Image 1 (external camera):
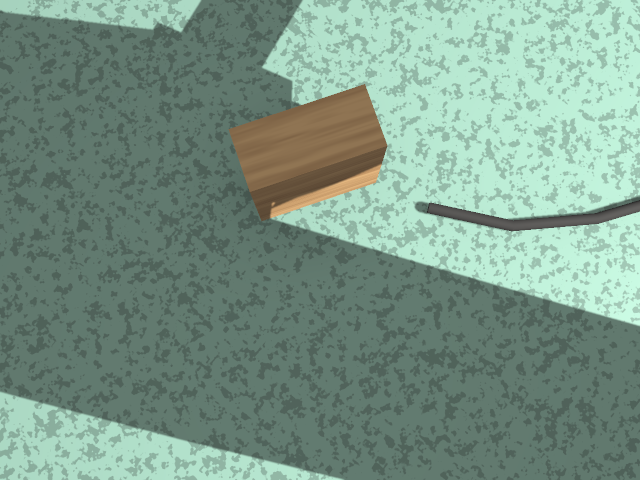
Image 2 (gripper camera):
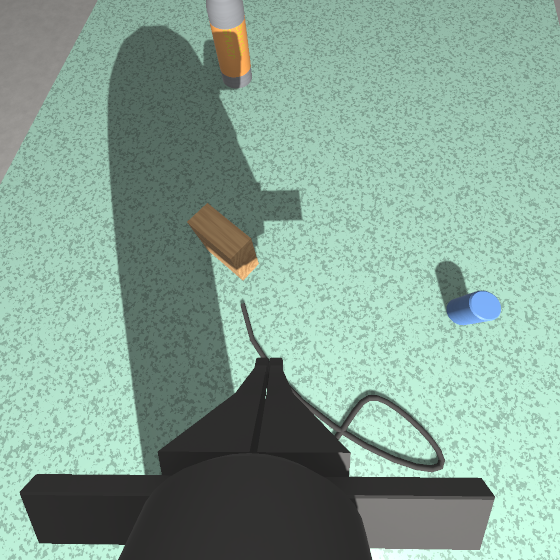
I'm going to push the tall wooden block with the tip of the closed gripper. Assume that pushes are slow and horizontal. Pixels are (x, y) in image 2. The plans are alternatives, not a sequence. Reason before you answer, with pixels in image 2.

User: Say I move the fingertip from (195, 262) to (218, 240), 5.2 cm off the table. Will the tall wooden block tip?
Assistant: Center of mass: (226, 245)
The push is 5.2 cm up, and the edge of the base is 1.3 cm past the center of mass.
Tipping takes table friction over about 0.2, and most tables have more.
Answer: Yes.

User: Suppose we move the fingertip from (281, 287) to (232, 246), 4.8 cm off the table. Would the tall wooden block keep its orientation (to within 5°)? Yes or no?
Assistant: Center of mass: (226, 245)
The line of the push goes through the center of mass.
That leaves almost no lever to turn it.
Answer: Yes

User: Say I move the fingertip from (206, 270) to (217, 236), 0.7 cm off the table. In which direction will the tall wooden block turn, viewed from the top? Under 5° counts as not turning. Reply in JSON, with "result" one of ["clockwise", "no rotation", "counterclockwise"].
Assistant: Center of mass: (226, 245)
Looking along the push, its line passes 2.2 cm left of the center of mass.
Pushing on the left turns it clockwise.
Answer: {"result": "clockwise"}

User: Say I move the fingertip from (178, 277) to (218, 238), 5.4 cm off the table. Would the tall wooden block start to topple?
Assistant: Center of mass: (226, 245)
The push is 5.4 cm up, and the edge of the base is 1.3 cm past the center of mass.
Tipping takes table friction over about 0.2, and most tables have more.
Answer: Yes

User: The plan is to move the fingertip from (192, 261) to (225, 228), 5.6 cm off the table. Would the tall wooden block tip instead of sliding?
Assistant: Center of mass: (226, 245)
The push is 5.6 cm up, and the edge of the base is 1.3 cm past the center of mass.
Tipping takes table friction over about 0.2, and most tables have more.
Answer: Yes

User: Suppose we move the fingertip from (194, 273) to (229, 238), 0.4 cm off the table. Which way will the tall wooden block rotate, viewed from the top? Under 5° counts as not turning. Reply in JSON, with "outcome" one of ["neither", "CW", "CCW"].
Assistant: Center of mass: (226, 245)
Looking along the push, its line passes 1.7 cm left of the center of mass.
Pushing on the left turns it clockwise.
Answer: {"outcome": "CW"}
